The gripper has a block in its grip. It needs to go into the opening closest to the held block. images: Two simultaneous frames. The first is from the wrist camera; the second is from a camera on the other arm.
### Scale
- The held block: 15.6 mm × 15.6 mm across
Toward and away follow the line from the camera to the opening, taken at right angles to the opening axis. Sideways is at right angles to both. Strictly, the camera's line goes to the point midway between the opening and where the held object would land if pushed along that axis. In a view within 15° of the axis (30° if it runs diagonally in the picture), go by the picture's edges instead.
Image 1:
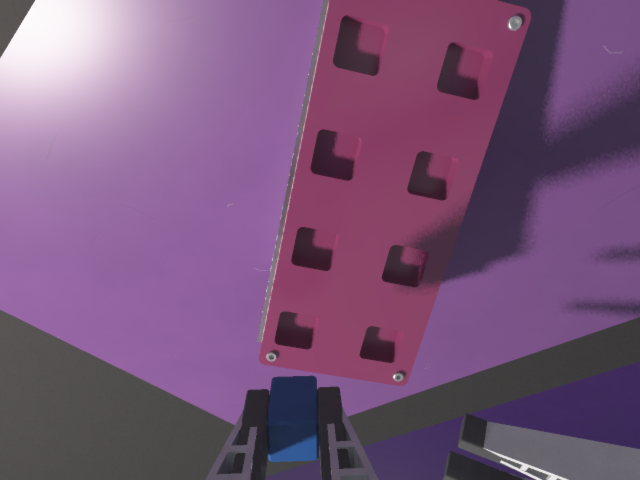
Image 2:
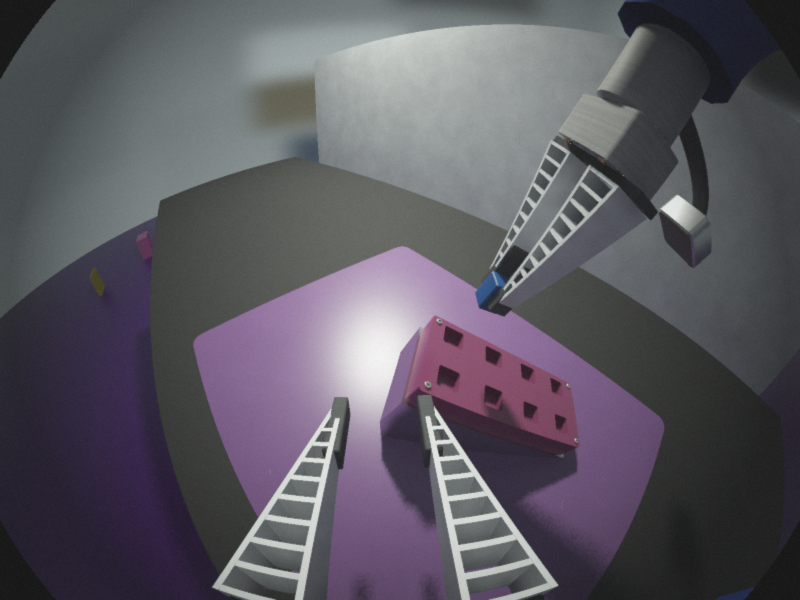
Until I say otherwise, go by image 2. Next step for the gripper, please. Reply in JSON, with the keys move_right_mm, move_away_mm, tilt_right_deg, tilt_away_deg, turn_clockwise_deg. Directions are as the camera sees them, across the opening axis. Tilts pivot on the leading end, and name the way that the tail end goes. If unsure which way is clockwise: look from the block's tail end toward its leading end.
{"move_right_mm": 0.0, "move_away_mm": 0.0, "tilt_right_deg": 0, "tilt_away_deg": 0, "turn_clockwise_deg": 13}
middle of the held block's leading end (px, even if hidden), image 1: [294, 393]
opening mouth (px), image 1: [296, 330]
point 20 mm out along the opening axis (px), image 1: [295, 357]
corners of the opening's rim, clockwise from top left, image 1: [280, 310], [319, 317], [311, 350], [273, 344]
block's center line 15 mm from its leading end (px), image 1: [293, 425]
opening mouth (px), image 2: [453, 337]
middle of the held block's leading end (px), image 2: [485, 303]
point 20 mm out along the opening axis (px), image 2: [468, 322]
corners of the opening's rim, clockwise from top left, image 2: [445, 325], [463, 334], [462, 350], [443, 341]
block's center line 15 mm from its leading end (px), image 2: [497, 289]
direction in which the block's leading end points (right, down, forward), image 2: [-0.40, 0.65, 0.65]
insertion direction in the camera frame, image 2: [-0.41, 0.64, 0.65]
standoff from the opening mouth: 41 mm
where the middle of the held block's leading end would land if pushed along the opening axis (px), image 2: [453, 337]
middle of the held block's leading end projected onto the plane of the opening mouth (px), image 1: [296, 330]
